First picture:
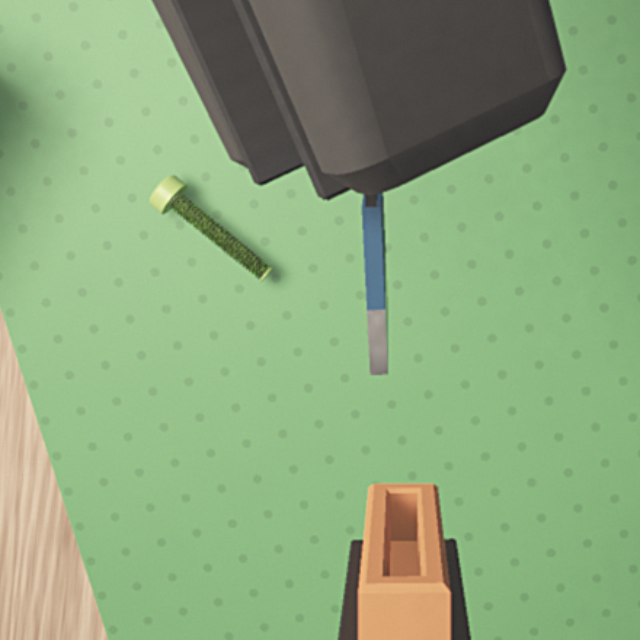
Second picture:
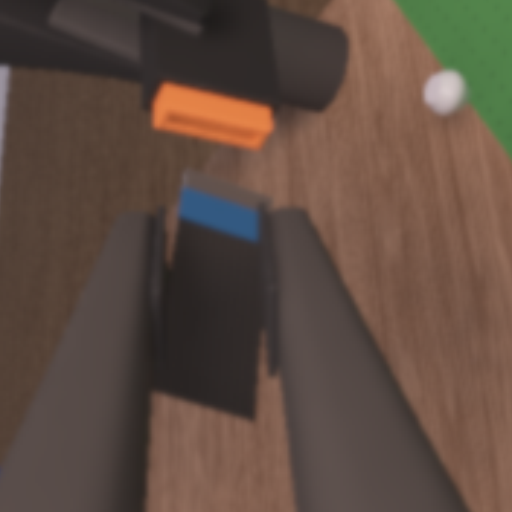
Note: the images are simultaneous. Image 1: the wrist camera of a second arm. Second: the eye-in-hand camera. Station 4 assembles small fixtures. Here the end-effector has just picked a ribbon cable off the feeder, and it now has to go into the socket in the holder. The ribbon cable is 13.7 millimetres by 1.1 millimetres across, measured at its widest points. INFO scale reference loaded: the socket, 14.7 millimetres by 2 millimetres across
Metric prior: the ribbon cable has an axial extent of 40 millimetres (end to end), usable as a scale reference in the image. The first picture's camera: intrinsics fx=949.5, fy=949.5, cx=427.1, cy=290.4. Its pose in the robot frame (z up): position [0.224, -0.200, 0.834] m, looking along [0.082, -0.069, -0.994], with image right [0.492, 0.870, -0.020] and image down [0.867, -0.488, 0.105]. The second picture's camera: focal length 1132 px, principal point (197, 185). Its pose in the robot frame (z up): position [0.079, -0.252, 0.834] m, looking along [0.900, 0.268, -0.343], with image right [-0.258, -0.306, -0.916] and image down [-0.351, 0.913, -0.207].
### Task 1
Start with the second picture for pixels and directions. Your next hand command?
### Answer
Swing the ribbon cable's tail end 8 degrees right and 6 degrees to the far side, pivoting on its leading end. Shift the ribbon cable 1.6 mm left and 0.9 mm to the far side. Then push it straight in.
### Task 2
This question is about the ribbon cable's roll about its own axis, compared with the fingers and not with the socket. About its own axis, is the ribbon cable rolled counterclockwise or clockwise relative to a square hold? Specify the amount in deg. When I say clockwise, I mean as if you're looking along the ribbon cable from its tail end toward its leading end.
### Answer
22 degrees clockwise
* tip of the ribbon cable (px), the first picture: (380, 334)
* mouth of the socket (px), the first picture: (403, 526)
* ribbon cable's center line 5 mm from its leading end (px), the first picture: (376, 260)
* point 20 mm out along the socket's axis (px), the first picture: (402, 223)
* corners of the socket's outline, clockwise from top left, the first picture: (390, 489), (417, 489), (421, 573), (387, 574)
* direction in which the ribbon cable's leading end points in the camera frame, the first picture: [0.03, 0.95, 0.30]
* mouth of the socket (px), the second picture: (213, 129)
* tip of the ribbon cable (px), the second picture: (229, 185)
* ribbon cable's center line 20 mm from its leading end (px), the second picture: (217, 285)
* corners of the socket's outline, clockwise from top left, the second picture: (171, 115), (259, 135), (254, 143), (167, 123)
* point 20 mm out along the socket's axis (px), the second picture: (221, 228)
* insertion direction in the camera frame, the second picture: [-0.05, -0.75, 0.66]
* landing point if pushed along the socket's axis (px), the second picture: (223, 124)
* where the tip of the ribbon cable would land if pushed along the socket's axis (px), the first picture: (381, 520)
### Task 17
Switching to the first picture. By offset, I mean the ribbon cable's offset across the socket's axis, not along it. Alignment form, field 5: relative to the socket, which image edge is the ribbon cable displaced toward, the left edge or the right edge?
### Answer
Left edge
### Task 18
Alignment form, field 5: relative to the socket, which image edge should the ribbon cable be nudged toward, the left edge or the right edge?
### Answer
Right edge
